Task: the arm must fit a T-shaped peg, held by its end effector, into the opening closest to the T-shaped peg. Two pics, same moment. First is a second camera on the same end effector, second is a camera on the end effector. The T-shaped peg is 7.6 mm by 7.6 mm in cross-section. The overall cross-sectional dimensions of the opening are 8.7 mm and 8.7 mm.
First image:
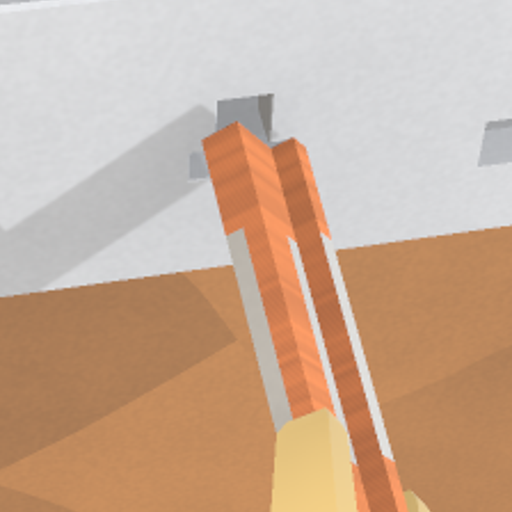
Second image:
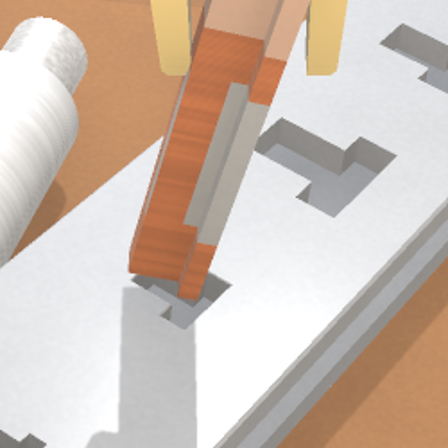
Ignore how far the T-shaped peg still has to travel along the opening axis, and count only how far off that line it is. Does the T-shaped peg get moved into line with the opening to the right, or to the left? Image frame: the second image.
right
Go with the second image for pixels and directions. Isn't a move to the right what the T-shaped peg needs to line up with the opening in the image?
Yes
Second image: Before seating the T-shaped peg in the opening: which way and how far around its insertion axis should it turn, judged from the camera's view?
clockwise 35°
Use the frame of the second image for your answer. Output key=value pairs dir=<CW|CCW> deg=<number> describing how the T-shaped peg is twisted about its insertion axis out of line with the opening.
dir=CCW deg=35
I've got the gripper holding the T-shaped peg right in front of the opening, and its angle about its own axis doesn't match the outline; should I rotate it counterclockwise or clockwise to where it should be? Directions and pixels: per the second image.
Rotate it 35° clockwise.
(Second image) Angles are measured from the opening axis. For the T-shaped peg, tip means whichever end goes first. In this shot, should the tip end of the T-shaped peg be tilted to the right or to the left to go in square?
It should be tilted to the right.
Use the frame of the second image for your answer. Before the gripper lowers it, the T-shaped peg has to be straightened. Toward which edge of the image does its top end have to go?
Left
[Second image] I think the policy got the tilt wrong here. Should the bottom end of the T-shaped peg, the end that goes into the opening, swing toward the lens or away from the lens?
toward
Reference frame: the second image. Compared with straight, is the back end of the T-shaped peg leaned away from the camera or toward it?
Toward the camera
